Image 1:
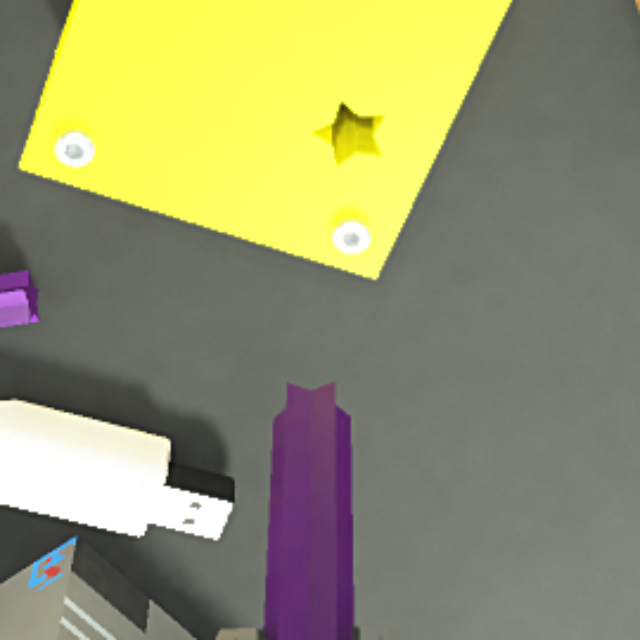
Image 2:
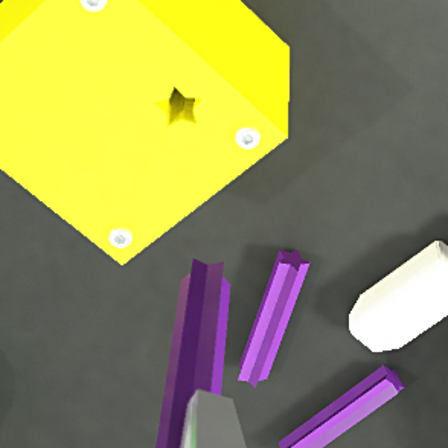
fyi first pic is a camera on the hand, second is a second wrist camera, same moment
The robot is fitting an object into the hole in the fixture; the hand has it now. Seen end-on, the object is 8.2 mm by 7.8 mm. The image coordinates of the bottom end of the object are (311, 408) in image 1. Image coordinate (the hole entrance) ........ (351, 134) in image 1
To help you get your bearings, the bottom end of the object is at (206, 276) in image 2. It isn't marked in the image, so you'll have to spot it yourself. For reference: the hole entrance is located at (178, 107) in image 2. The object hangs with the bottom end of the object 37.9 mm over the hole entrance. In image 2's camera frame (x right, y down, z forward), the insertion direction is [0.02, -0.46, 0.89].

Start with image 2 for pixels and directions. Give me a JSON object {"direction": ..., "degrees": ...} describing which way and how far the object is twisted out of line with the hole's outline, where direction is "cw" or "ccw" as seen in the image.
{"direction": "ccw", "degrees": 22}

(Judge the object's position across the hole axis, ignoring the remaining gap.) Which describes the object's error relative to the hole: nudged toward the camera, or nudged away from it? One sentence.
It's nudged away from the camera.

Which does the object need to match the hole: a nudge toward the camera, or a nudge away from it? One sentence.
It needs a nudge toward the camera.

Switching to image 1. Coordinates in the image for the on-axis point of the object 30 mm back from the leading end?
(308, 628)

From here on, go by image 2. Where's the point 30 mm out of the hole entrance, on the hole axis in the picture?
(160, 202)

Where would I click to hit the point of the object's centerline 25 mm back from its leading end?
(192, 392)

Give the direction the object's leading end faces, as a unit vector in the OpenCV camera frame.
[0.02, -0.46, 0.89]

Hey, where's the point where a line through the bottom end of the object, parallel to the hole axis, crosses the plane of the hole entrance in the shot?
(222, 147)

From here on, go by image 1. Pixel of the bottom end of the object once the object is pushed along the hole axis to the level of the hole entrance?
(314, 211)
